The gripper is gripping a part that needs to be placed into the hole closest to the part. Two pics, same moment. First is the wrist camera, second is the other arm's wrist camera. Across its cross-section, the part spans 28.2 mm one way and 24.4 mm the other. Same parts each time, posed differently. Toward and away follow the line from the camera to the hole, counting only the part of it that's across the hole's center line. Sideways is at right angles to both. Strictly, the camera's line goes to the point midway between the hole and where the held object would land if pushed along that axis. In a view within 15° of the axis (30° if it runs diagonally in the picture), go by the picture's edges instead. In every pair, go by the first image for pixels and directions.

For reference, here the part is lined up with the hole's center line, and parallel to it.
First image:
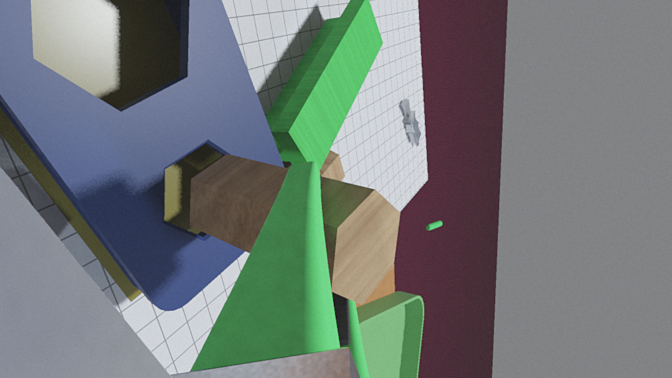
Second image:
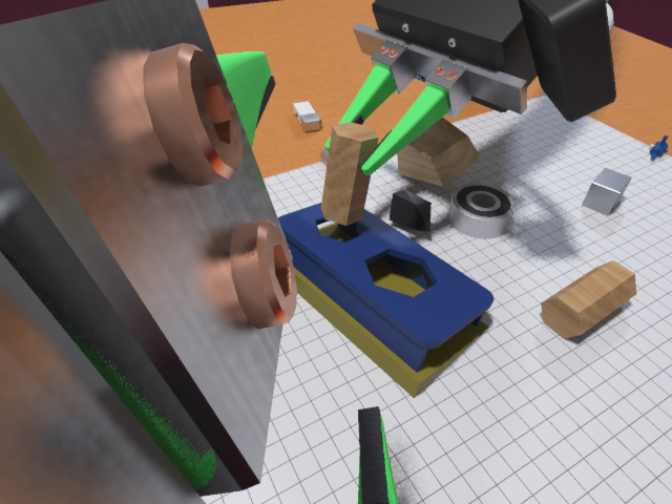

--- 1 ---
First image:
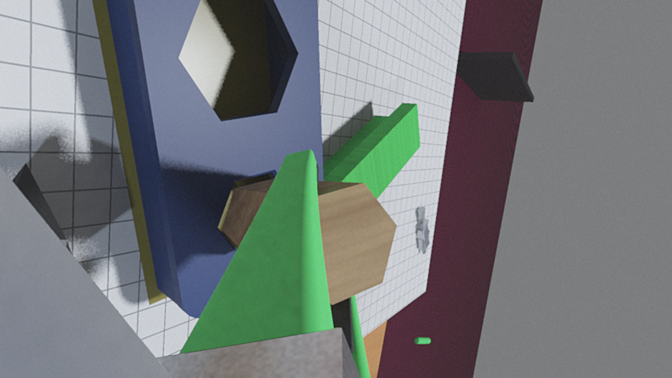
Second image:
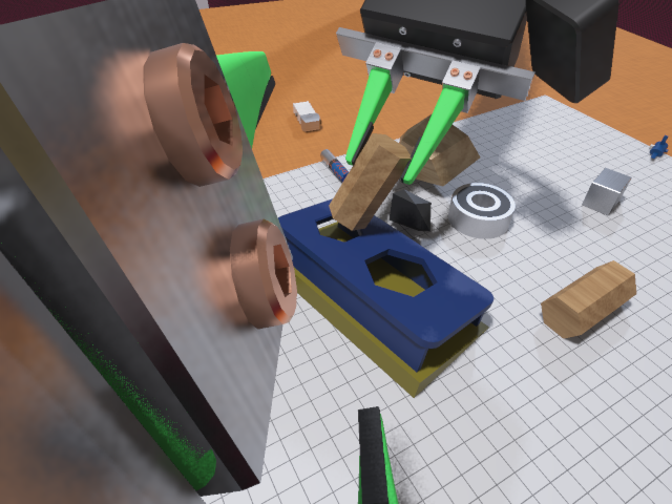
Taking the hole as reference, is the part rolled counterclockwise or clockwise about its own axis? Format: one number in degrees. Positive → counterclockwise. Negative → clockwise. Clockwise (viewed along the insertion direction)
+1
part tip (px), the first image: (262, 218)
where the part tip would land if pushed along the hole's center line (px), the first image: (249, 213)

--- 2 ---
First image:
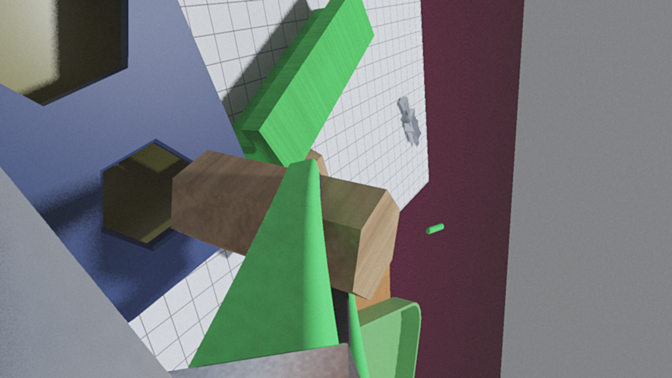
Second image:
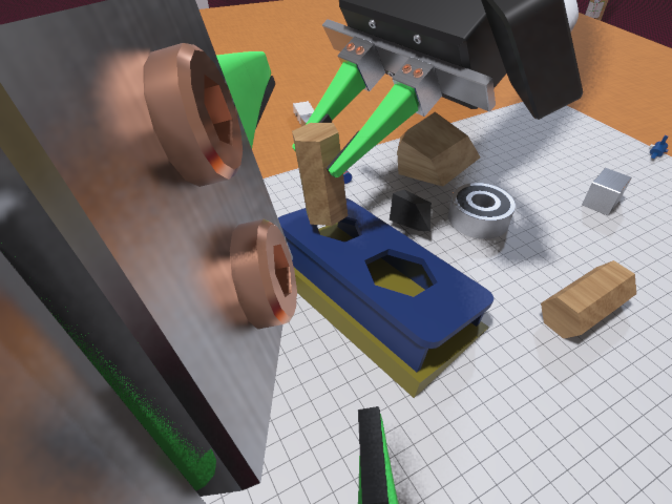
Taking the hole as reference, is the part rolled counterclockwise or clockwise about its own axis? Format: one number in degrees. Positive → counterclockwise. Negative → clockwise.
0
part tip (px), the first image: (204, 196)
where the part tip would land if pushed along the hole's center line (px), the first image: (185, 188)

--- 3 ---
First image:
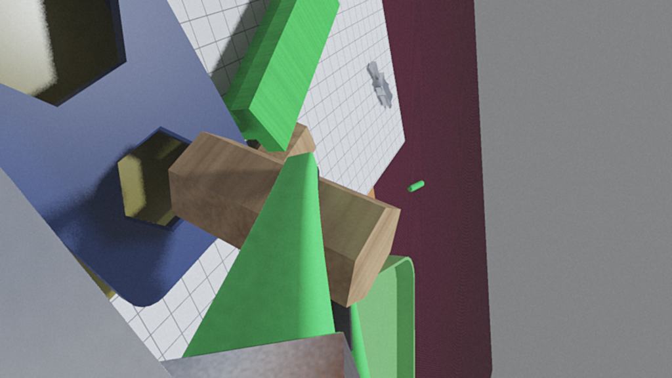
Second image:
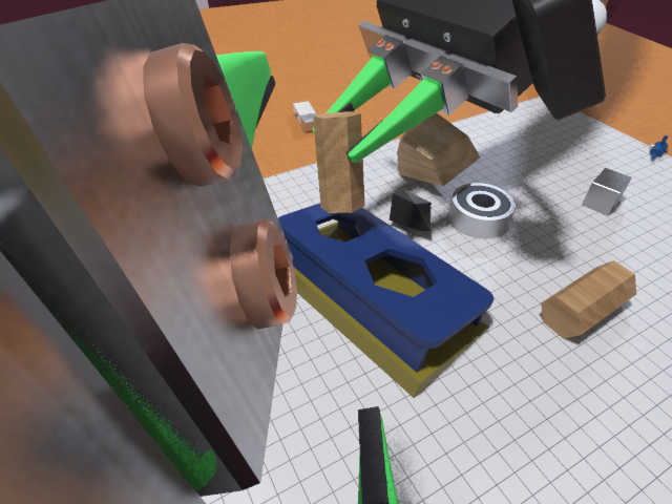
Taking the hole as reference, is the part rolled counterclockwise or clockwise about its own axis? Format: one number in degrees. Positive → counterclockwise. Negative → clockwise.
+10
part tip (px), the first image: (204, 175)
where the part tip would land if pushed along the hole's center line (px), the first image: (168, 167)

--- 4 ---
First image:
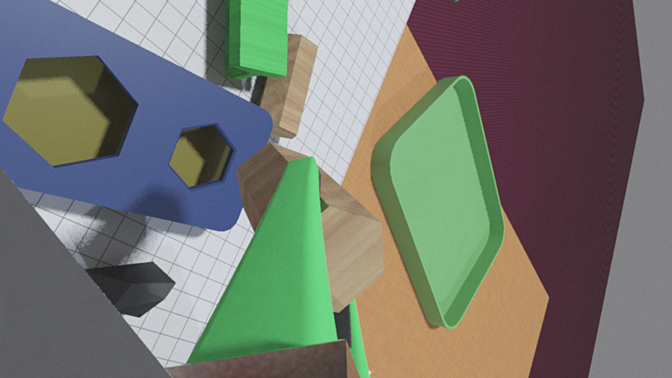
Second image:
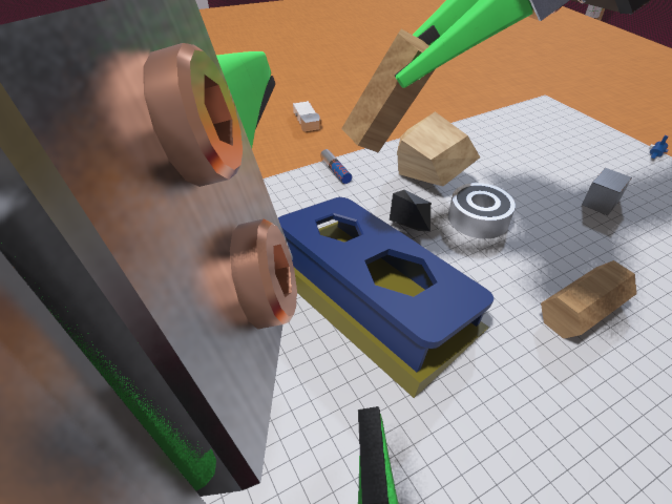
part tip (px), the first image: (275, 181)
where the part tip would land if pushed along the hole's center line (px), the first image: (191, 148)
